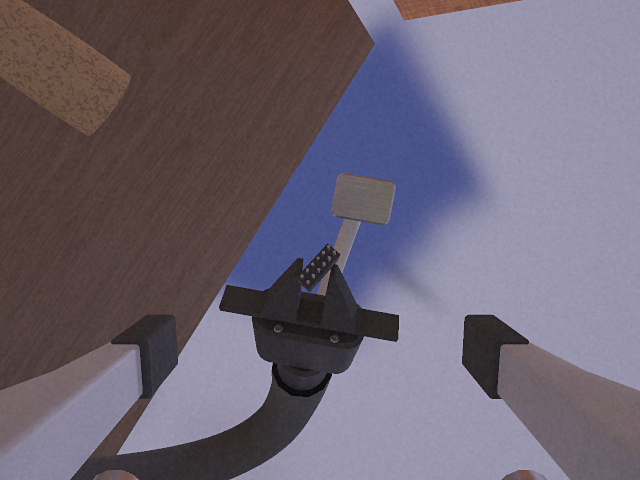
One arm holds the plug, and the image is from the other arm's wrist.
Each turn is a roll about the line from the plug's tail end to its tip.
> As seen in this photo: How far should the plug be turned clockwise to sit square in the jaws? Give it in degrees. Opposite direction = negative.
-32
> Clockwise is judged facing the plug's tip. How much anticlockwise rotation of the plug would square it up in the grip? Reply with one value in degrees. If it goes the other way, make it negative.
+32
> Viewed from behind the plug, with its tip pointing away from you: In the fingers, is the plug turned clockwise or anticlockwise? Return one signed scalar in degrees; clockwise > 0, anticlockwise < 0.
-32
